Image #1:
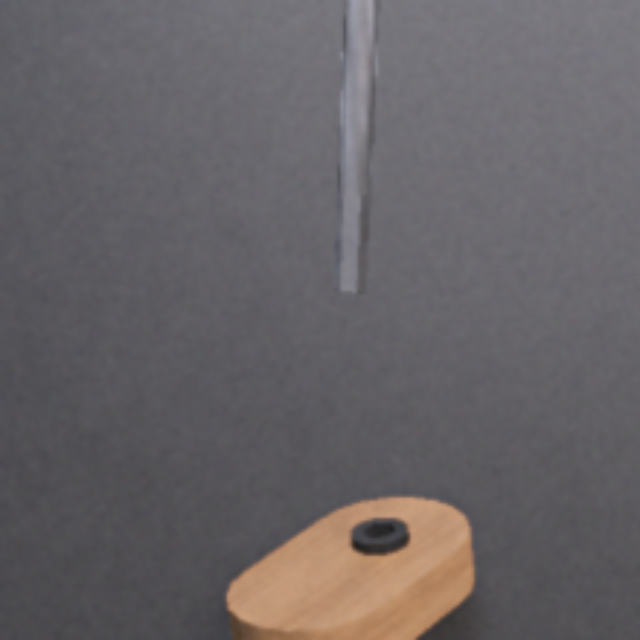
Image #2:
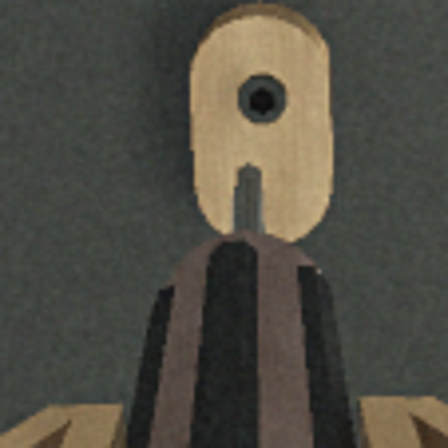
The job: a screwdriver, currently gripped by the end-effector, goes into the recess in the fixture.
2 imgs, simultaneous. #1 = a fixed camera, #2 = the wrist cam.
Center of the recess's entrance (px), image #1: [379, 530]
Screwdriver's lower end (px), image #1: [349, 290]
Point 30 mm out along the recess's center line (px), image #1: [346, 260]
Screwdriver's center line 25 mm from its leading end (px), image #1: [360, 37]
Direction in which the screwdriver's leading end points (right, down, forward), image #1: [-0.13, 0.93, 0.35]
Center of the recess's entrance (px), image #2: [262, 101]
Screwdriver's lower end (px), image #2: [248, 176]
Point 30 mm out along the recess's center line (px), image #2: [246, 185]
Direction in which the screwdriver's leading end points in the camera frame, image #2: [0.00, -0.28, 0.96]
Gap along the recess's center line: 27 mm
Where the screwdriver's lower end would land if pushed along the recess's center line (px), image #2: [262, 102]
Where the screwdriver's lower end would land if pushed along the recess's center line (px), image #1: [379, 531]
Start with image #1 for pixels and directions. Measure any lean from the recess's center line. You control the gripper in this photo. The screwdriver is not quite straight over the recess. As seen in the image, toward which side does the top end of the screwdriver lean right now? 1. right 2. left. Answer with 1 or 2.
1
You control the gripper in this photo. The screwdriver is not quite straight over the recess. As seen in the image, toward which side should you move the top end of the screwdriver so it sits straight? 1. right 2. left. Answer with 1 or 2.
2
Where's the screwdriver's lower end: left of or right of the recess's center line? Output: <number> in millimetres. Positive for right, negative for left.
0
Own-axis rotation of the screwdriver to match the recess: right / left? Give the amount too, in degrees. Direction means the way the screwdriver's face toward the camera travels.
Can't tell exactly from this view: somewhere between 13° left and 22° right. A closer look or another angle would help.
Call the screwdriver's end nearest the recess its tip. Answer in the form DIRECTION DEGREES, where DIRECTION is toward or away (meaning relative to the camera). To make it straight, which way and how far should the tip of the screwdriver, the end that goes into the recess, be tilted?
away 5
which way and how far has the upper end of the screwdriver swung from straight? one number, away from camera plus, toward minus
+5°
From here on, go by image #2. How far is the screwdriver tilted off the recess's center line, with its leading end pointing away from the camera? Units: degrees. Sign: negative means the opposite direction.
10
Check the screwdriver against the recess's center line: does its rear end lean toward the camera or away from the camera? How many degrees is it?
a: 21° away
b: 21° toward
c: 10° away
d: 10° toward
d
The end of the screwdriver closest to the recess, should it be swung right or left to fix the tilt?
It should be swung right.
